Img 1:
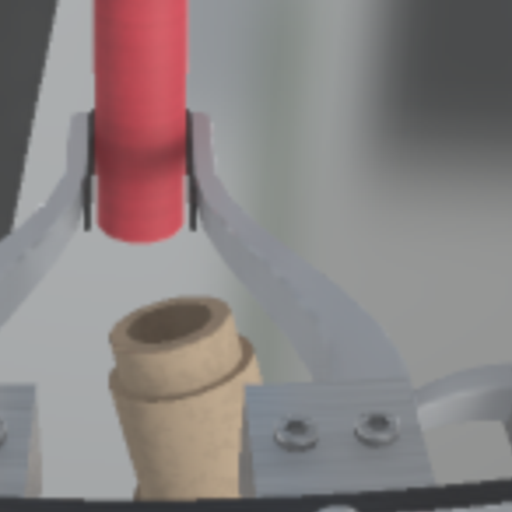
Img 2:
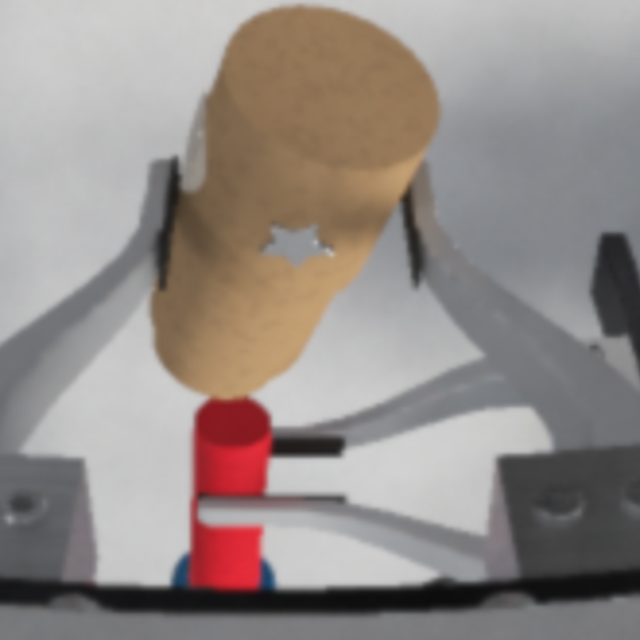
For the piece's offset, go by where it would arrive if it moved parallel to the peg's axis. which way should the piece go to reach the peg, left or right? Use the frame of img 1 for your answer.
left
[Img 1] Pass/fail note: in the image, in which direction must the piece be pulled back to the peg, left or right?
Left
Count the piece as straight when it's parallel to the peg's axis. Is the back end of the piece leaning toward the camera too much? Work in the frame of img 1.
Yes
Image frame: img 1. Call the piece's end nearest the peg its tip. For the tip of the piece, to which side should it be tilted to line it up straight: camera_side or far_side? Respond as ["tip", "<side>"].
["tip", "camera_side"]
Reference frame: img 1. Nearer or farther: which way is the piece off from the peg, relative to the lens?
Farther
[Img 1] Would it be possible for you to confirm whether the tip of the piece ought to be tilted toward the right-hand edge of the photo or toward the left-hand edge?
It ought to be tilted toward the right-hand edge.
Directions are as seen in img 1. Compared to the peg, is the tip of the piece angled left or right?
Left.
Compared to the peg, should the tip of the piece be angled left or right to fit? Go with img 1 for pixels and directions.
Right.
